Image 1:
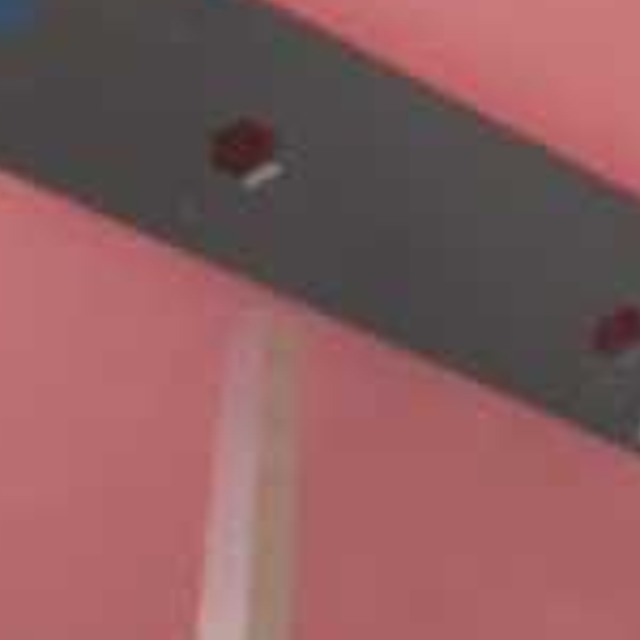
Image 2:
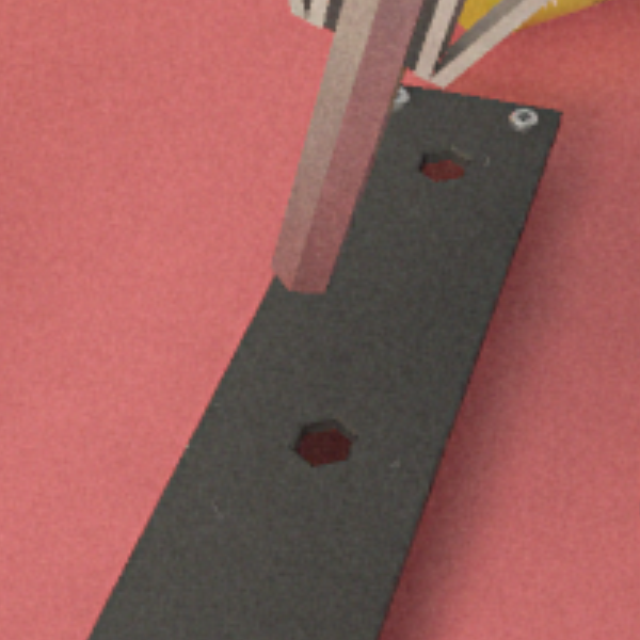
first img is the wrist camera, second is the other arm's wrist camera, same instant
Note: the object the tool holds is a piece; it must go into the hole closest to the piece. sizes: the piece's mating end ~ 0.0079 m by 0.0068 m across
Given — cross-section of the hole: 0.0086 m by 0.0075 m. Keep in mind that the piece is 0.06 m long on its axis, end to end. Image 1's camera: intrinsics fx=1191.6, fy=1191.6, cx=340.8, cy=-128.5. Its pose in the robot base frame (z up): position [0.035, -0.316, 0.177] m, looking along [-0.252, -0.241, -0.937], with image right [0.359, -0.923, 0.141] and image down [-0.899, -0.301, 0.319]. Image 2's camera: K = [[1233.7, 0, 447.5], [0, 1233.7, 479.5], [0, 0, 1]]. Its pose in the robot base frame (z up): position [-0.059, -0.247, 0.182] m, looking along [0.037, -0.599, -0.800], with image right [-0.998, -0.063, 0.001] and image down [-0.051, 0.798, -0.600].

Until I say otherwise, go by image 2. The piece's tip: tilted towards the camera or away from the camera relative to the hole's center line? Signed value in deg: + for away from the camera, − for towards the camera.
6
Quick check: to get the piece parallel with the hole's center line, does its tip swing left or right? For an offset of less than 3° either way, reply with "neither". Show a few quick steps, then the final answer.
Tip at (302, 272)
30 mm back along its center line: (366, 65)
If it were straight, that would be at (273, 41)
The difference has a component of 89.6 px right
At about 10.46 px/mm, that's 89.6 / 10.46 = 8.6 mm
Its back end leans asin(8.6 / 30) = 17° that way, so its tip points left
Answer: Right
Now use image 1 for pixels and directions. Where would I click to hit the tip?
(264, 326)
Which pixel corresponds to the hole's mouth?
(244, 152)
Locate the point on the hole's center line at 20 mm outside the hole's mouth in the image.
(256, 256)
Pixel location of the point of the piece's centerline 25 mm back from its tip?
(244, 604)
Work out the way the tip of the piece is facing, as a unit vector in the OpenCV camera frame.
[0.01, -0.56, 0.83]
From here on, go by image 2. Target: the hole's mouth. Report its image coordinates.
(324, 439)
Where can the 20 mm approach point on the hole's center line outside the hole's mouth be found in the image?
(311, 337)
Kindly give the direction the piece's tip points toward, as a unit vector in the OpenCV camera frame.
[-0.30, 0.53, 0.80]
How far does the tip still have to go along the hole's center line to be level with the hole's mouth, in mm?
30.8 mm
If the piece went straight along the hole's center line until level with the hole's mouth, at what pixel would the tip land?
(324, 439)
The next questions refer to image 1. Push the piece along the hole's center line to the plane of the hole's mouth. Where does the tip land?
(244, 153)
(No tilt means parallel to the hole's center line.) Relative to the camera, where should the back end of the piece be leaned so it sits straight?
Toward the camera
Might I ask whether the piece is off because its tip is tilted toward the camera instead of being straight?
Yes
